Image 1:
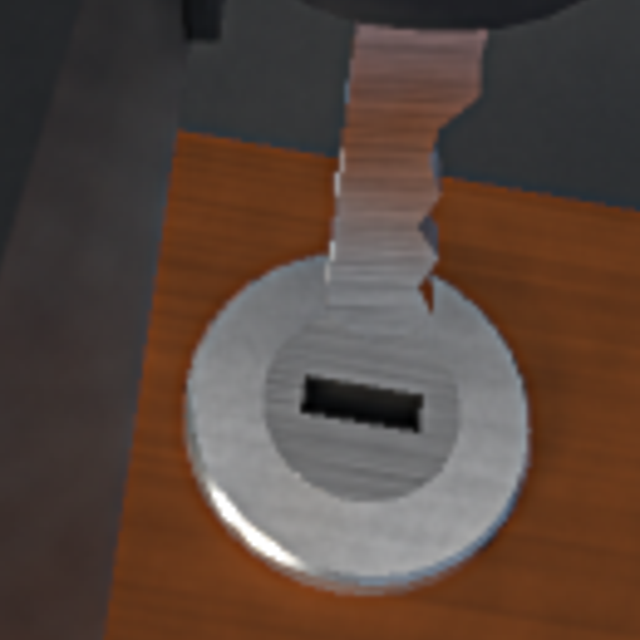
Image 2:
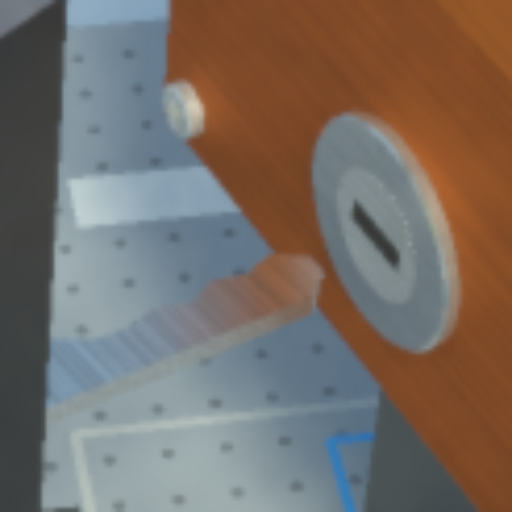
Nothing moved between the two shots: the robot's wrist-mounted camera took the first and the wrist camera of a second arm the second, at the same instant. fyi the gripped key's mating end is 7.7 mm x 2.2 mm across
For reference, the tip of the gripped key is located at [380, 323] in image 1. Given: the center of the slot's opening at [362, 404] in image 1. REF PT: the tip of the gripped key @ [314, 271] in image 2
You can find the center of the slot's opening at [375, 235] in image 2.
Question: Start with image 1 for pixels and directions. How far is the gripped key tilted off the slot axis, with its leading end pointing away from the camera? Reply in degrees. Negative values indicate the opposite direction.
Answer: 5
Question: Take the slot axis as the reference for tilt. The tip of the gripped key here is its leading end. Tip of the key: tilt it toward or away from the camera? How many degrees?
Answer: Toward, 5°
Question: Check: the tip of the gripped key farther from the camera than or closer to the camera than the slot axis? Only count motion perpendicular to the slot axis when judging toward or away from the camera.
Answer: farther
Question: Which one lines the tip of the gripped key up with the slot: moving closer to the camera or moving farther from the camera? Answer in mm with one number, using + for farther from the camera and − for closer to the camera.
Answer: -1.7
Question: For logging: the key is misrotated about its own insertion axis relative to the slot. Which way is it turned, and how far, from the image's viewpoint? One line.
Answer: counterclockwise 5 degrees
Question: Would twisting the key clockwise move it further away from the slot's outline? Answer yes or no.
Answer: No
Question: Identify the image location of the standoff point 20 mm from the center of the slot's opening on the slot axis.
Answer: [413, 223]
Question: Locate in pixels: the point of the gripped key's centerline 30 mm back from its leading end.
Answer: [419, 46]
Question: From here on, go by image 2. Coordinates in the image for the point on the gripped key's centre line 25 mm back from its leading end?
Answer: [93, 363]
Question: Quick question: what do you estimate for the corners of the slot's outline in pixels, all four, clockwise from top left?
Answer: [354, 197], [400, 253], [397, 273], [351, 218]
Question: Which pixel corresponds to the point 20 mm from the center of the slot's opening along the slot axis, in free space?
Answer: [192, 305]
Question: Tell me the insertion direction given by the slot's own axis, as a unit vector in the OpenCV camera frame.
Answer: [0.88, -0.33, 0.33]
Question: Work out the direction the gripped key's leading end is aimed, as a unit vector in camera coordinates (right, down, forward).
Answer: [0.84, -0.34, 0.43]
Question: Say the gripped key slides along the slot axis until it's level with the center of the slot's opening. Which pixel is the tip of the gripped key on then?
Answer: [374, 248]
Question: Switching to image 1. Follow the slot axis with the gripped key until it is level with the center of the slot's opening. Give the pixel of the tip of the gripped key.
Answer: [364, 380]
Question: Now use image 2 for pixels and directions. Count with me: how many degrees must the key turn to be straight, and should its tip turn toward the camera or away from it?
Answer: 6 degrees, toward the camera.
